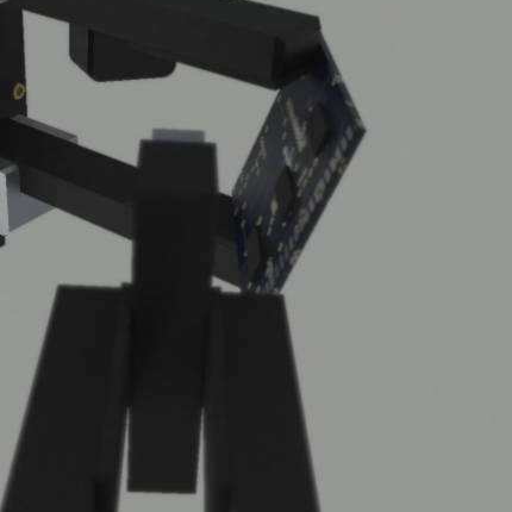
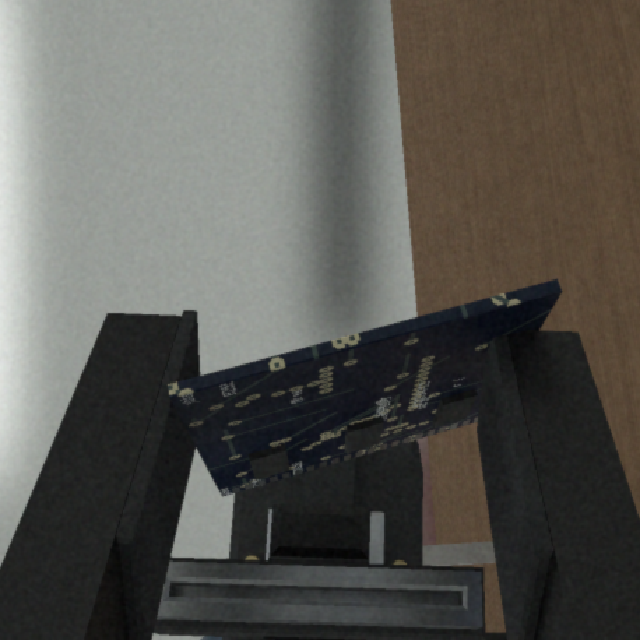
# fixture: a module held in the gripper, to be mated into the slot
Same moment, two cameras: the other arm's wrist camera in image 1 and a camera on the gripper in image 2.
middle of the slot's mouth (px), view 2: (316, 593)
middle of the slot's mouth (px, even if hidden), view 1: (171, 268)
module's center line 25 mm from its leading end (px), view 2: (361, 412)
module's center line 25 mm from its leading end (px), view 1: (286, 175)
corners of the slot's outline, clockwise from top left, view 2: (169, 581), (463, 590), (463, 605), (168, 596)
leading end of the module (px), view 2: (356, 452)
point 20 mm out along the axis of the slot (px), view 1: (174, 210)
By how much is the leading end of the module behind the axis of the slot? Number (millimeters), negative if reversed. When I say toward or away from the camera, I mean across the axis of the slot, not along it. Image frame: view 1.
-2.0
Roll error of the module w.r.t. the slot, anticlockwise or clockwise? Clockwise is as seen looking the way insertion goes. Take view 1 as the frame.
anticlockwise
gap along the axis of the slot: 1.3 mm
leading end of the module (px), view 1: (301, 243)
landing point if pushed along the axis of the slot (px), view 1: (302, 247)
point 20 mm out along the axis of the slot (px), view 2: (314, 579)
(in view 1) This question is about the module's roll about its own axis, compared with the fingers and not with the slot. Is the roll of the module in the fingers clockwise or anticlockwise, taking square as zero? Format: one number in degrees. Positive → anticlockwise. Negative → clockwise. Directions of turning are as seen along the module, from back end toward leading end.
18
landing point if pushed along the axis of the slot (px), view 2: (355, 454)
